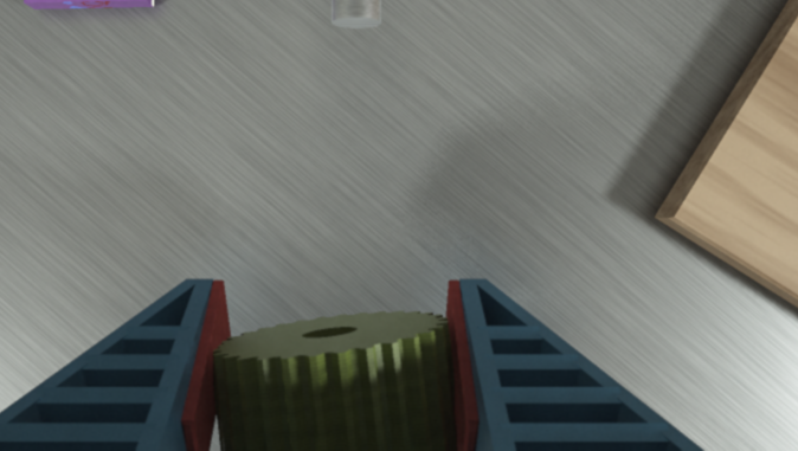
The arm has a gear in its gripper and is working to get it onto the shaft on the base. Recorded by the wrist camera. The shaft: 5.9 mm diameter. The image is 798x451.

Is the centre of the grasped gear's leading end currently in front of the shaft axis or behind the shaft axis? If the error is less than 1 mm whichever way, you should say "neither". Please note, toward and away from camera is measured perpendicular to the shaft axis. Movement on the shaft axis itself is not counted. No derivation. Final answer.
Behind
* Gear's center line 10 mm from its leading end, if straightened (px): (329, 413)
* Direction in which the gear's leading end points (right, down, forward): [-0.12, -0.99, 0.04]
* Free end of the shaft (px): (356, 22)
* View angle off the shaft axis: 77°
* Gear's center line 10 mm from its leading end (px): (339, 413)
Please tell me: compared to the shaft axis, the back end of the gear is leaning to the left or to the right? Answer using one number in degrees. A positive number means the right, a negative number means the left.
7
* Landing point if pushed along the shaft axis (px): (330, 33)
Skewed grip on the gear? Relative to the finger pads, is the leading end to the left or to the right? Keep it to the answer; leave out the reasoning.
Left
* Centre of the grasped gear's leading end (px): (329, 332)
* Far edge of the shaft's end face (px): (356, 28)
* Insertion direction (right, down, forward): [0.00, -1.00, 0.05]
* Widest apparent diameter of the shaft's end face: 49 px
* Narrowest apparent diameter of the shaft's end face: 11 px
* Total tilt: 7°
